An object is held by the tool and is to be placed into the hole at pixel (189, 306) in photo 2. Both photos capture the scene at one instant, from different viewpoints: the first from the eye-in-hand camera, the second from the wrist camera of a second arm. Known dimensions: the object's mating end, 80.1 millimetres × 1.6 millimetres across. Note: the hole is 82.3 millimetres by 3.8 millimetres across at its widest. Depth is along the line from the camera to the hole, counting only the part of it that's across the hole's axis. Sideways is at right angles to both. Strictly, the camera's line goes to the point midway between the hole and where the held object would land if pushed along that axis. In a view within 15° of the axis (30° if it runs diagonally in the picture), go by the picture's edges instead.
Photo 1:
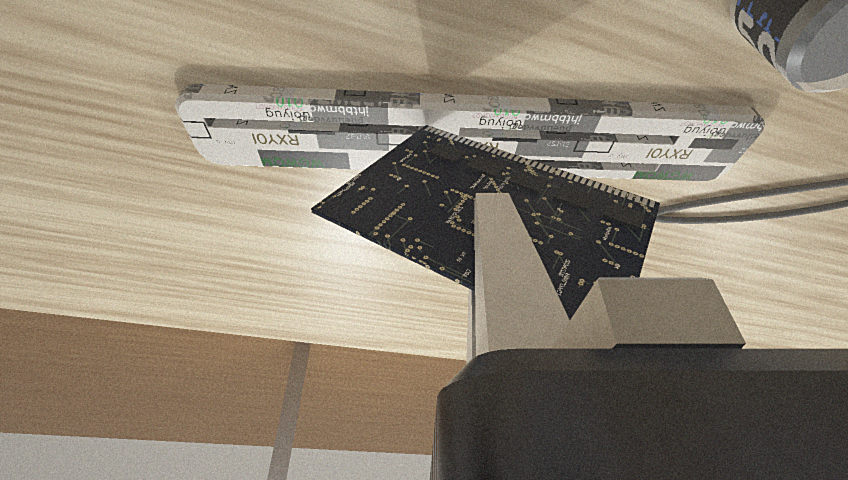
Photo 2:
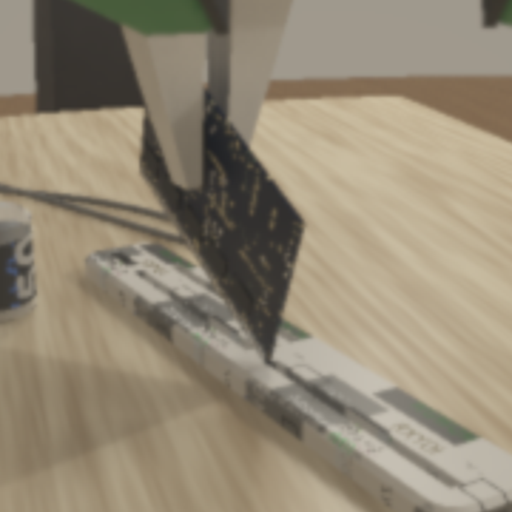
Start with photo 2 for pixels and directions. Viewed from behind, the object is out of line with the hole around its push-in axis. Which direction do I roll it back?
Clockwise
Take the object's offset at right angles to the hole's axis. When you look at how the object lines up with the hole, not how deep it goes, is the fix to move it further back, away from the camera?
Yes
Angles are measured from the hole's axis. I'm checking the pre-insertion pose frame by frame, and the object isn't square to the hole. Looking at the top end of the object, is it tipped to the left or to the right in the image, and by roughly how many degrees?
To the right, about 6°
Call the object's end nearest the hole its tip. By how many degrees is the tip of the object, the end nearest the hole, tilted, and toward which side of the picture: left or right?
6° to the left
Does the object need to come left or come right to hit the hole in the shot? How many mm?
Left, 4 mm
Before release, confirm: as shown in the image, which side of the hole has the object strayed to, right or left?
Right
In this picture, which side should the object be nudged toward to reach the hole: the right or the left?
It should be nudged toward the left.
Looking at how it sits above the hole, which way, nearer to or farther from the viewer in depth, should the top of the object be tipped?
Away from the viewer
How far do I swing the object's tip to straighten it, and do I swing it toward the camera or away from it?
33°, toward the camera
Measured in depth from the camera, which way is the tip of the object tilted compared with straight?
Away from the camera
